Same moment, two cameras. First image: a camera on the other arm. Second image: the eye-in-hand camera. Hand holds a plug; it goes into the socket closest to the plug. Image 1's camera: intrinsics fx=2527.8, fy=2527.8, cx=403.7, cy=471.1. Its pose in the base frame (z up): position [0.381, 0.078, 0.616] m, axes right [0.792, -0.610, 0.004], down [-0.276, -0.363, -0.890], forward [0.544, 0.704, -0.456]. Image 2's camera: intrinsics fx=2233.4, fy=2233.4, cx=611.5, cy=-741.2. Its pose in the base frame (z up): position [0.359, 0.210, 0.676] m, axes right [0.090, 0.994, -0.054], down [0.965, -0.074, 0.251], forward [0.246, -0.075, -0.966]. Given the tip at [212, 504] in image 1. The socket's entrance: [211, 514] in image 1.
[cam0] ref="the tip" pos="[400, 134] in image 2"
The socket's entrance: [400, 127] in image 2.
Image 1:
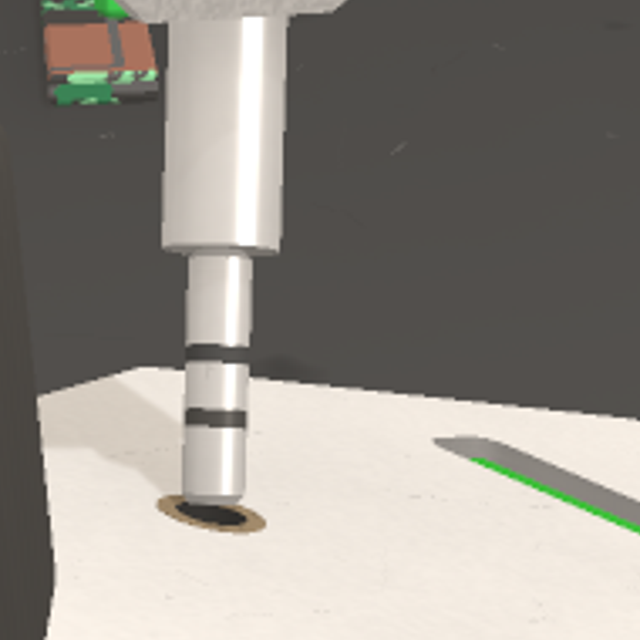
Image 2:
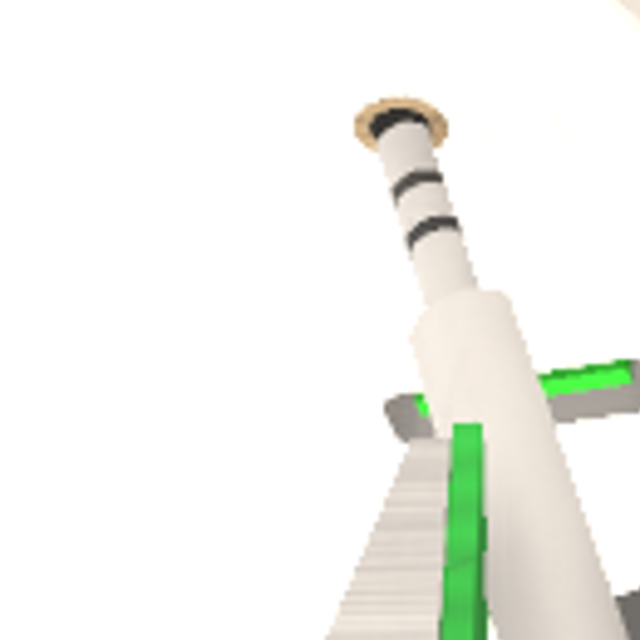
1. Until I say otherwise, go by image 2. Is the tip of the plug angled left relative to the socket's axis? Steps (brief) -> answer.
Tip at [400, 134]
30 mm back along its center line: [545, 583]
If it were straight, that would be at [363, 615]
The difference has a component of 179.7 px right
At about 18.64 px/mm, that's 179.7 / 18.64 = 9.6 mm
Its rear end leans asin(9.6 / 30) = 19° that way, so its tip points left
So: yes
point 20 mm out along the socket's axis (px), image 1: [284, 158]
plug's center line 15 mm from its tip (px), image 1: [221, 232]
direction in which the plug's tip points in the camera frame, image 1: [-0.03, 1.00, -0.02]
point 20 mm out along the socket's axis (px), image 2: [377, 425]
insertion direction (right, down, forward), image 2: [-0.02, -0.52, 0.85]
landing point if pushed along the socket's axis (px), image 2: [400, 127]
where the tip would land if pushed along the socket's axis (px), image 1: [210, 514]
